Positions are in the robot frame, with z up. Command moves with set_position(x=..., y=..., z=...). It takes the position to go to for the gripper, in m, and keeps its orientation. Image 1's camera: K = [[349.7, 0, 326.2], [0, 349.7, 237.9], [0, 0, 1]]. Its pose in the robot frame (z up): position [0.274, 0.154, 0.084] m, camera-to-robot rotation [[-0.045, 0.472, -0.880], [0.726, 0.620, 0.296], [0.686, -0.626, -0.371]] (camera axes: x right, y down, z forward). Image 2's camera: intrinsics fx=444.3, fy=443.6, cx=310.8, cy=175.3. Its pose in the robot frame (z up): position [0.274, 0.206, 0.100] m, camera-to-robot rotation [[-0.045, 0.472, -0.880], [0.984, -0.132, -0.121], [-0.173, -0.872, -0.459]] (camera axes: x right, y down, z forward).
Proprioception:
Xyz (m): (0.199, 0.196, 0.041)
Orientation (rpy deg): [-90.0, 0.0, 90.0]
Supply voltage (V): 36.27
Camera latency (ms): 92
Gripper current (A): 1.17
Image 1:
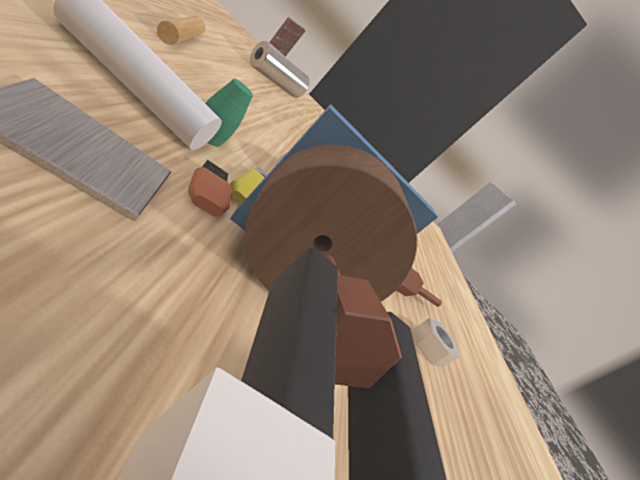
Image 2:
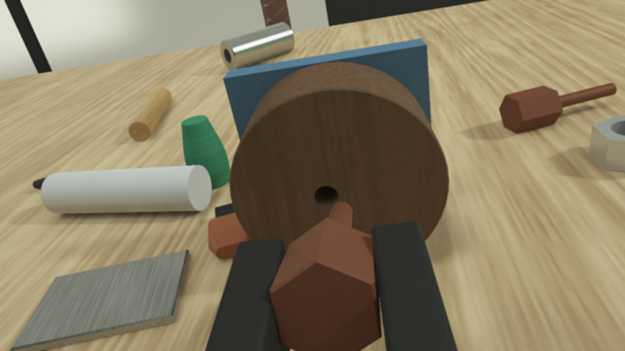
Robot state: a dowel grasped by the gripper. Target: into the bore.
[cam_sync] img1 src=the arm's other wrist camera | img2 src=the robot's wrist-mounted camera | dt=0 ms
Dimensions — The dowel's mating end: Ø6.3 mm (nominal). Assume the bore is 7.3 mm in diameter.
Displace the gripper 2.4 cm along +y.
set_position(x=0.199, y=0.220, z=0.041)
